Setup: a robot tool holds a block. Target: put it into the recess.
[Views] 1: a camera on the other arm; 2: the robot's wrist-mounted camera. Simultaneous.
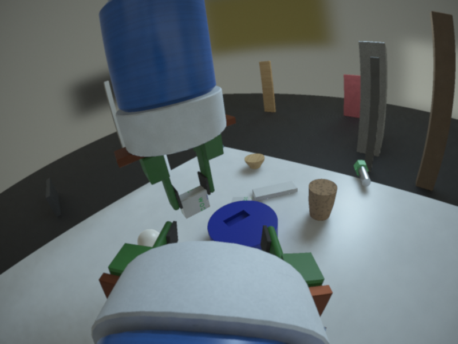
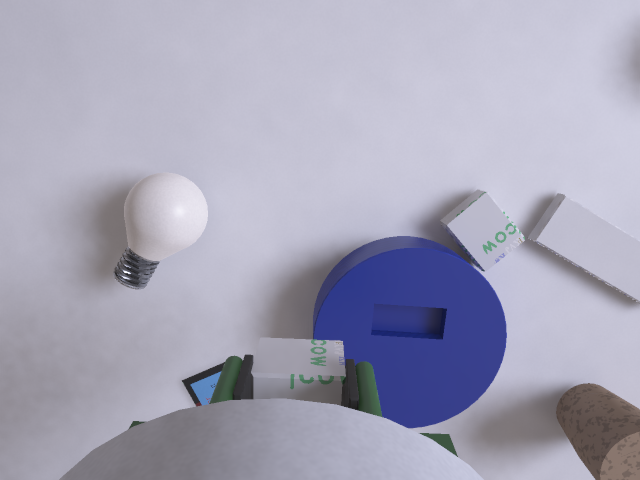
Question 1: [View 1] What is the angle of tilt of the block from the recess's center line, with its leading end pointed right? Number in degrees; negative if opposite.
-1
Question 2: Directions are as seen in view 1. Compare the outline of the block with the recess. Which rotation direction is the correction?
Clockwise
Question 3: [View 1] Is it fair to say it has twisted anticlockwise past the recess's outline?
Yes
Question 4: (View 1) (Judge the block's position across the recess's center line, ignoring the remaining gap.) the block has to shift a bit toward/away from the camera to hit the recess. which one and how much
away, 14.7 mm
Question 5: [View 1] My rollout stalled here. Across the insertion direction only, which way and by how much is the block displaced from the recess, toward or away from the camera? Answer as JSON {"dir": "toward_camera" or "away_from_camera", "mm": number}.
{"dir": "toward_camera", "mm": 14.7}
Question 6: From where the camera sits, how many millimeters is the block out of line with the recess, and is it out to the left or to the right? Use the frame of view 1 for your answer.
38.7 mm, to the left
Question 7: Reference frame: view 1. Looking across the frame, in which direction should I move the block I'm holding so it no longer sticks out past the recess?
To the right.
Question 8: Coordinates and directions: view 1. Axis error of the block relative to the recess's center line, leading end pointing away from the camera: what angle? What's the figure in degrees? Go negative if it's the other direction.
4
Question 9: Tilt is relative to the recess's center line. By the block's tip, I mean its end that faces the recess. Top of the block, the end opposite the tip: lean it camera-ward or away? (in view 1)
Away
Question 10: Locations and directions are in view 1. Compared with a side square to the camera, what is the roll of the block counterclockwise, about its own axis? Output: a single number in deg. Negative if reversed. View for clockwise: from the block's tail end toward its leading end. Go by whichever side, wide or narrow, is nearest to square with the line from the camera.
17
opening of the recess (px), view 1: [236, 218]
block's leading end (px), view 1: [196, 210]
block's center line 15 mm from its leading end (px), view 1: [192, 198]
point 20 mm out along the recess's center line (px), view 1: [234, 204]
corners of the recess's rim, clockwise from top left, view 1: [222, 220], [243, 209], [250, 215], [228, 227]
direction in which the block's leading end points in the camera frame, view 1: [0.12, 0.84, 0.53]
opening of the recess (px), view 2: [408, 321]
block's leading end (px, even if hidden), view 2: [301, 352]
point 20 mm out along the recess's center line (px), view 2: [419, 343]
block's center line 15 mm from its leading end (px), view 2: [298, 378]
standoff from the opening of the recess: 3.37 cm
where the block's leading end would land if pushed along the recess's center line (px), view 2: [303, 313]
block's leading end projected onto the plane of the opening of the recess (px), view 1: [203, 235]
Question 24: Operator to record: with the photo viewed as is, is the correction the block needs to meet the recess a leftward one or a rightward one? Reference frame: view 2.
Rightward
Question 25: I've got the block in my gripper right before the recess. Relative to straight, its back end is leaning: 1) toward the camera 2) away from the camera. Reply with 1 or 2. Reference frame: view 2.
2
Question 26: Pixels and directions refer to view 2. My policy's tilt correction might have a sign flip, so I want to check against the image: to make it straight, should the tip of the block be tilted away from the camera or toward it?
The tip should be tilted away from the camera.
